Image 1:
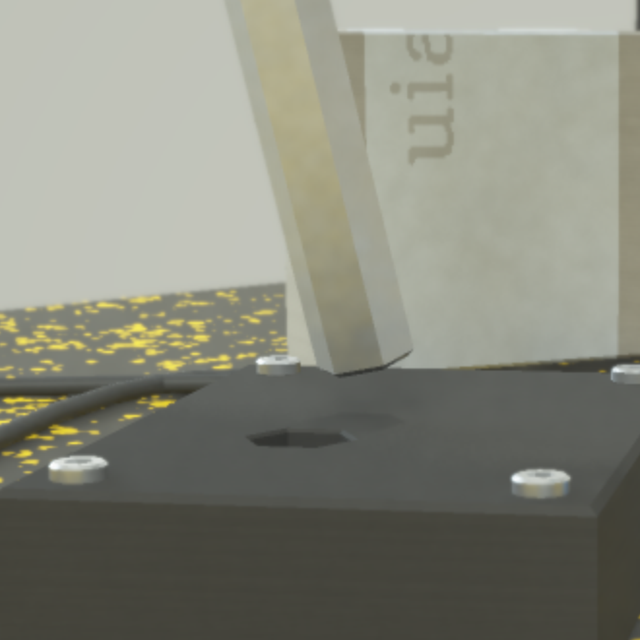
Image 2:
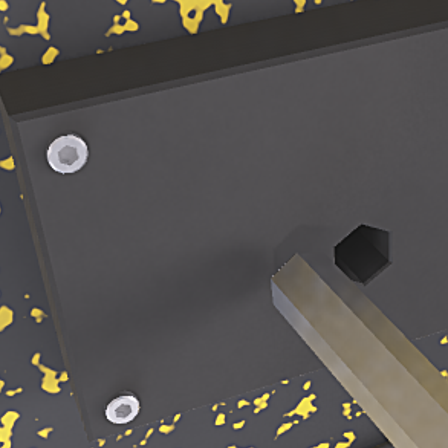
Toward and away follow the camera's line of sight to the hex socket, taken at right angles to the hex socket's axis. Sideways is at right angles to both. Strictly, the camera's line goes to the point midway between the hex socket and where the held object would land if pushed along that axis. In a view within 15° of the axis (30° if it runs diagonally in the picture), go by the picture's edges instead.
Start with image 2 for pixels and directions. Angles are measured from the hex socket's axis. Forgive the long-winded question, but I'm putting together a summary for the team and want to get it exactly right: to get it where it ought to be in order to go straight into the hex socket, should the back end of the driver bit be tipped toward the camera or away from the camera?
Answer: Toward
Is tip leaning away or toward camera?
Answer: toward
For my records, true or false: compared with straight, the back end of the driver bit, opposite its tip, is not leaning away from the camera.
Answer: False
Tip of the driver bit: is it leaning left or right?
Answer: Left.
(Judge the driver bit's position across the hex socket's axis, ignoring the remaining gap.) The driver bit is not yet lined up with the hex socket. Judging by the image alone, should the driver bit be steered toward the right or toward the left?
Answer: Toward the right
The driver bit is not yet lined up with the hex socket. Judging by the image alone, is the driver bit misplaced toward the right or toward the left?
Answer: Toward the left
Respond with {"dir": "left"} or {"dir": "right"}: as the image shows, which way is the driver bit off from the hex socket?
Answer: {"dir": "left"}
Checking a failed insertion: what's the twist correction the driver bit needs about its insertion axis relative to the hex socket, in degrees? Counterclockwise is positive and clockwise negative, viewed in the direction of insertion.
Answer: -5°
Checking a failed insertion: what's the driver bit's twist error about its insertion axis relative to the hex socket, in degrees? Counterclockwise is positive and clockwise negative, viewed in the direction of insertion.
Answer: 5°
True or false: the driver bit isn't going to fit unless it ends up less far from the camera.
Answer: False
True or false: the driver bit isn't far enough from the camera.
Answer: True
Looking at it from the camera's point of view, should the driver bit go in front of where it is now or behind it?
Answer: behind
